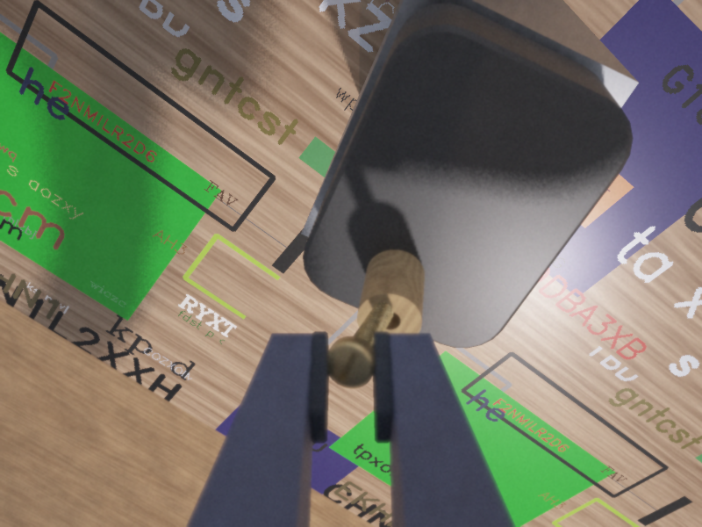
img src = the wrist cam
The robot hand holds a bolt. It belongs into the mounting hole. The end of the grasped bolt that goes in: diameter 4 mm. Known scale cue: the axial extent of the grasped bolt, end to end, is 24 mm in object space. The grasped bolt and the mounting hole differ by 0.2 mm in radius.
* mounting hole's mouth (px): x=389, y=320
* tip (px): x=383, y=311
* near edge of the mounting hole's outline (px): x=390, y=311
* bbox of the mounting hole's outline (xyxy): [377, 311, 400, 329]
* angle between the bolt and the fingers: 34 degrees
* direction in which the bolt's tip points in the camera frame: [0.27, -0.27, 0.92]
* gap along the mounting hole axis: 1 mm
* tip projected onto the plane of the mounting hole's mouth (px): x=383, y=309
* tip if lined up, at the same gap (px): x=388, y=322
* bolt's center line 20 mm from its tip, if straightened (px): x=371, y=386
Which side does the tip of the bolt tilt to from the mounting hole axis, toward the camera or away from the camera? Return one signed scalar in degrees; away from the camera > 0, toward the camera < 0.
15
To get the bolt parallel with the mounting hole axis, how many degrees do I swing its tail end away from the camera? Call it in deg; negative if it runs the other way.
15
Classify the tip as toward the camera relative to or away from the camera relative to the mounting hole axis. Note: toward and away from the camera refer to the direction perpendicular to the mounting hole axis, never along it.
toward
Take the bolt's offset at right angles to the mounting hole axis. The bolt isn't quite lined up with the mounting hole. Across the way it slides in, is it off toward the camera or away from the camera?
toward
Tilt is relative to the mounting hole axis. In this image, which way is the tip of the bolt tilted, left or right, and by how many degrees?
Right, 9 degrees
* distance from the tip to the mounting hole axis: 3 mm
